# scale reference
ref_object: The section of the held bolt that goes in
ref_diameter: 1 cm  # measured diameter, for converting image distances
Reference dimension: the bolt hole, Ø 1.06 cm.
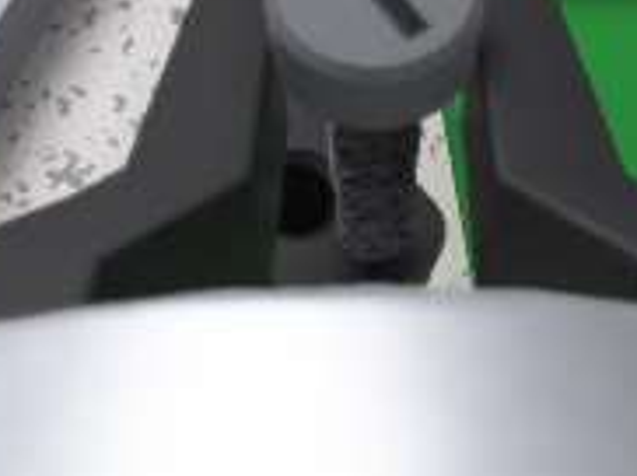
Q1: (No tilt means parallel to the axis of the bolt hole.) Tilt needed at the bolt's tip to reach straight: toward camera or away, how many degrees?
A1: Toward, 3°

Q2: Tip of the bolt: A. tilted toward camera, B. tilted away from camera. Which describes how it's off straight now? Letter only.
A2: B

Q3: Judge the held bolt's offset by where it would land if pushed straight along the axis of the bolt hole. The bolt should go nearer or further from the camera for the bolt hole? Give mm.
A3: Further, 4.0 mm.

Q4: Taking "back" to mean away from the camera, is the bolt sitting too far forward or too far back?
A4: too far forward

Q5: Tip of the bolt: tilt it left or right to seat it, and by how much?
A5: Left by 6°

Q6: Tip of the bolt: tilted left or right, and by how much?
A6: Right by 6°

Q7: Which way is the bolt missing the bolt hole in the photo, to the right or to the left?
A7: It's missing it to the right.

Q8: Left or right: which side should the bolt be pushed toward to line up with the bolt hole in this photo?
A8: left

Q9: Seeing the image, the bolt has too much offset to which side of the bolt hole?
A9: The right
